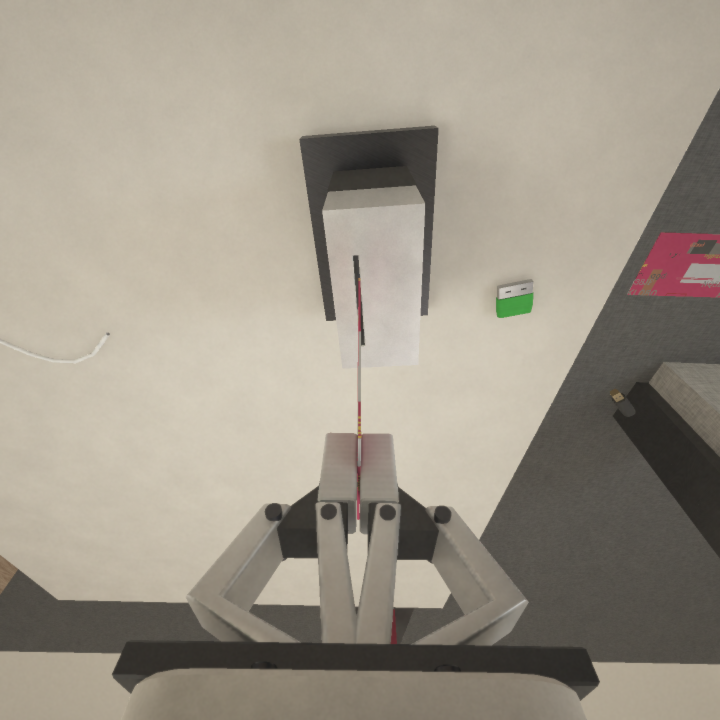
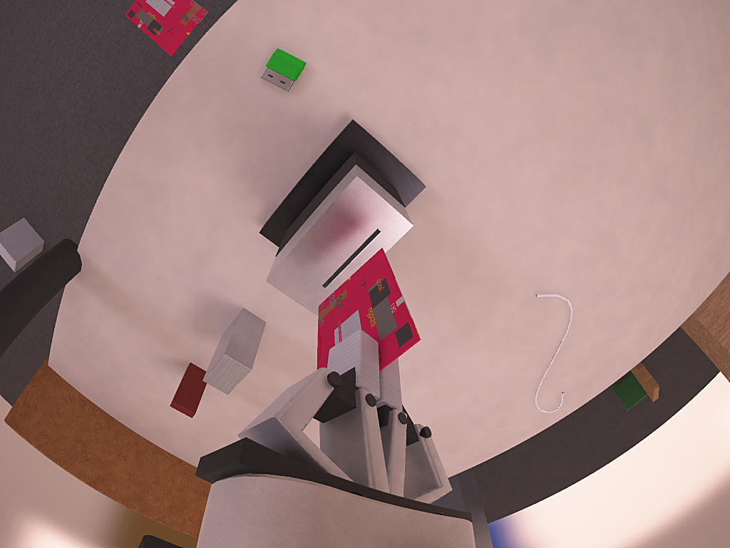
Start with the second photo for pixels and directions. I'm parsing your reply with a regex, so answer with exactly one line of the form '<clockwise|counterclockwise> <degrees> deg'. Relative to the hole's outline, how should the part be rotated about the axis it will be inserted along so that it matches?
counterclockwise 5 deg
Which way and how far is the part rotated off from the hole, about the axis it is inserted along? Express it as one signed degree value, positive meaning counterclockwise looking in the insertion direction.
-5°
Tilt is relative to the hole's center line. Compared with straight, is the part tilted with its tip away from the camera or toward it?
It's tilted with its tip away from the camera.
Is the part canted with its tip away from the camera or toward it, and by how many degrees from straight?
Tip away from the camera, 4°
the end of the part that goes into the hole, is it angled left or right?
left
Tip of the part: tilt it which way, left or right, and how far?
4° to the right
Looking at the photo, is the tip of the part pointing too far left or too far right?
It's pointing too far left.
